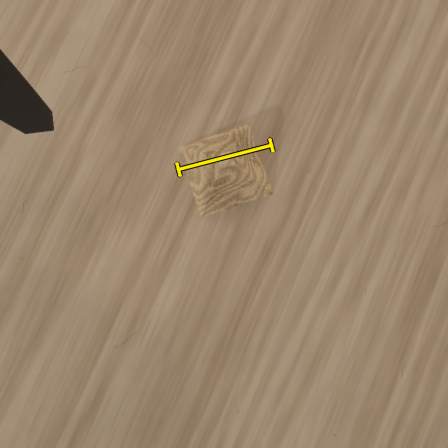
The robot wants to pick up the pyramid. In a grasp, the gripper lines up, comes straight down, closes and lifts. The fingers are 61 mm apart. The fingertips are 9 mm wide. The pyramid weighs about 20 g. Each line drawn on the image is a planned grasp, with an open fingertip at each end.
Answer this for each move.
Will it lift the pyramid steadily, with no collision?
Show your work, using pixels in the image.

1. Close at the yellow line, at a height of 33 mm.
Open fingertips: (178, 169) and (271, 145)
Way in: clear.
Between the pads: nothing. They close 2 mm short of it.
Answer: No.
